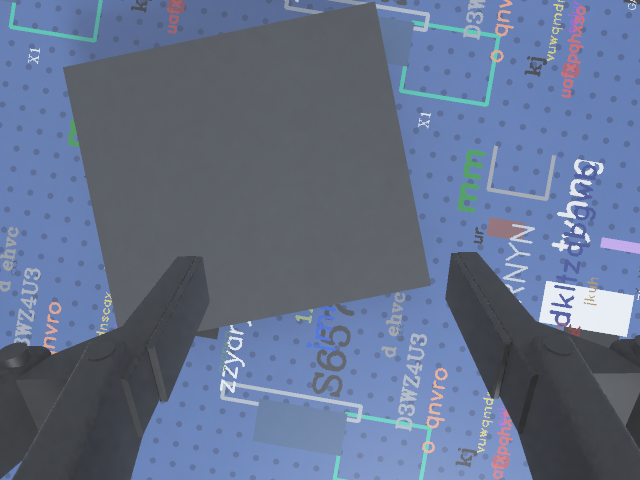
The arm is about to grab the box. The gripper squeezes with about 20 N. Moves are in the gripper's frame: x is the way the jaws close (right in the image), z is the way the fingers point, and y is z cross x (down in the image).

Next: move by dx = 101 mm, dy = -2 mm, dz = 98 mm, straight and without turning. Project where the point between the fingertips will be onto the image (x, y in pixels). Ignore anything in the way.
(542, 161)

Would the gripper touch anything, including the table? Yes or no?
No

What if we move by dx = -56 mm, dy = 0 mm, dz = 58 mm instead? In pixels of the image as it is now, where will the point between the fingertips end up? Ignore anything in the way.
(180, 202)
